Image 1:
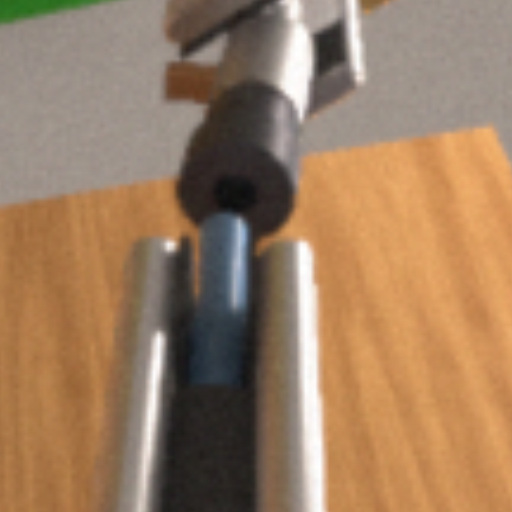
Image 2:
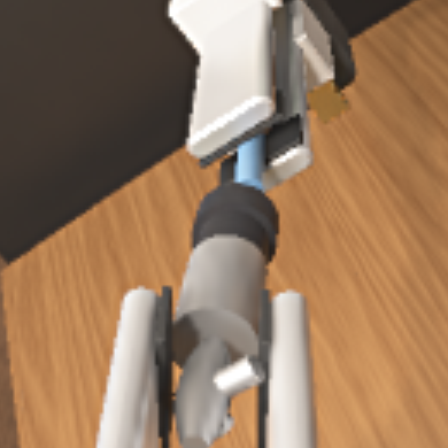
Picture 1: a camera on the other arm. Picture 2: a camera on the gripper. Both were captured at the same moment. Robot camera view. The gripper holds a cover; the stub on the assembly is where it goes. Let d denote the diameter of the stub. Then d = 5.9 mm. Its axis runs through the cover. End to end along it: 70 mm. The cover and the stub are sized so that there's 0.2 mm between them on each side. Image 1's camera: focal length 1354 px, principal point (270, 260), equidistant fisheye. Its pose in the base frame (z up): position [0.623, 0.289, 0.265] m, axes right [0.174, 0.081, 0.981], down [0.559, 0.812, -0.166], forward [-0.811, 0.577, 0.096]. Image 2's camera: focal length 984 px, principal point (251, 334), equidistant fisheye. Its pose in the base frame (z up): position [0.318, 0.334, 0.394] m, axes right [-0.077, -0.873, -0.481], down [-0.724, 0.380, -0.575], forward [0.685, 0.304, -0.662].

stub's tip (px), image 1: (223, 233)
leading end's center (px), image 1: (235, 194)
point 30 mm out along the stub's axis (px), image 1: (229, 117)
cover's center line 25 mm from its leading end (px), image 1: (255, 108)
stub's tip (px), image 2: (249, 190)
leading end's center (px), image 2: (237, 220)
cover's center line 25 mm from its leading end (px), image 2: (225, 283)
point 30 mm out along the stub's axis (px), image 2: (248, 271)
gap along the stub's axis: 12.0 mm
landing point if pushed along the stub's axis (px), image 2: (239, 190)
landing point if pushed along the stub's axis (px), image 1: (233, 244)

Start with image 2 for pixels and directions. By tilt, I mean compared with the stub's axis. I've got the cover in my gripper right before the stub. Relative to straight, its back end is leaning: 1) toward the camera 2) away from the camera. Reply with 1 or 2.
1

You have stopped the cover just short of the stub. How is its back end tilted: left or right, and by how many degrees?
Left, 4°

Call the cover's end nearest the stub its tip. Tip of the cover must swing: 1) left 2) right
1

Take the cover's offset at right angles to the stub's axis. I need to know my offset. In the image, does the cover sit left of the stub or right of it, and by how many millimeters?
Left of it, 2.2 mm

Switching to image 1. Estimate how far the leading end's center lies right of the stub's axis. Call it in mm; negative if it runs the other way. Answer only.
1.4

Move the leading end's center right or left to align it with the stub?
left
